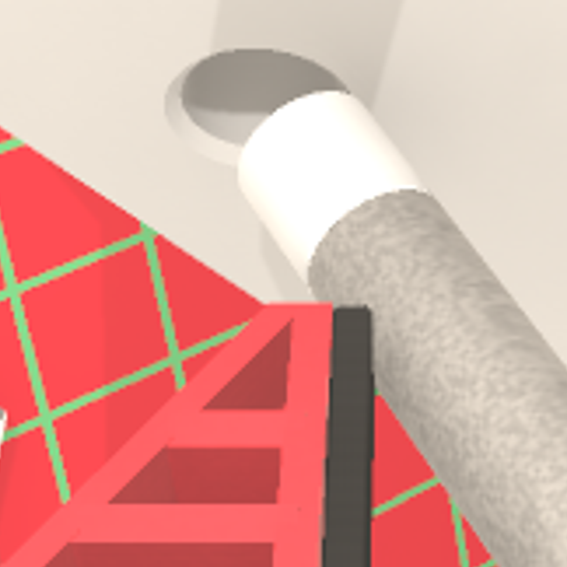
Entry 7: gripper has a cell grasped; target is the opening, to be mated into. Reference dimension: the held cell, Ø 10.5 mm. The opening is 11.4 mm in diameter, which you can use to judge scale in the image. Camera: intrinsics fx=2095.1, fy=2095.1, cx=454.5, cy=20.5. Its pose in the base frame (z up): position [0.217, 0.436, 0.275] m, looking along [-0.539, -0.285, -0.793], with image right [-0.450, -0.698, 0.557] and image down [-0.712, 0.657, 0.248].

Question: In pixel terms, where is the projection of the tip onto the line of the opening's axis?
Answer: (257, 139)

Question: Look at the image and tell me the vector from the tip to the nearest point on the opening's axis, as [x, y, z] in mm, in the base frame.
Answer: [2.1, 2.0, -1.4]

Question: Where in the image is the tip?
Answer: (302, 146)

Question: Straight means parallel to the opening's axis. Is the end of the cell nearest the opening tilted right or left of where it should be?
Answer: left

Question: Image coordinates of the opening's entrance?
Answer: (259, 111)

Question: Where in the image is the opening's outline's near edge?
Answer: (262, 59)

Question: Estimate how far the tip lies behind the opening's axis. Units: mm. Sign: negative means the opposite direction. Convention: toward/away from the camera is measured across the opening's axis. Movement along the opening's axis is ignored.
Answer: 0.5

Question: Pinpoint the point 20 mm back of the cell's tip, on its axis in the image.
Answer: (443, 340)

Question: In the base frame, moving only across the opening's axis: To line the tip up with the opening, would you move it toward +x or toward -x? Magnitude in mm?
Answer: 2.1 mm +x

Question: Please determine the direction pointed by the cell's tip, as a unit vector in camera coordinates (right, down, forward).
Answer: [-0.50, -0.59, 0.64]

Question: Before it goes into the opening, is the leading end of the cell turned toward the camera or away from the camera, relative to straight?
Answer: away

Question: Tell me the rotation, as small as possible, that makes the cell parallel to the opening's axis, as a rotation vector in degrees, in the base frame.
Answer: [-29, 3, -10]

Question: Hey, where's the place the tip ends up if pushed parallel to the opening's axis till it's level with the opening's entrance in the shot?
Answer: (303, 118)

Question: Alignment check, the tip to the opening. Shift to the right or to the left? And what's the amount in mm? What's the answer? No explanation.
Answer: 3.2 mm left

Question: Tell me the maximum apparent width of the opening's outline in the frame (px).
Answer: 160

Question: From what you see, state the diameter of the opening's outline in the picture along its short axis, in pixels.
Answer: 100
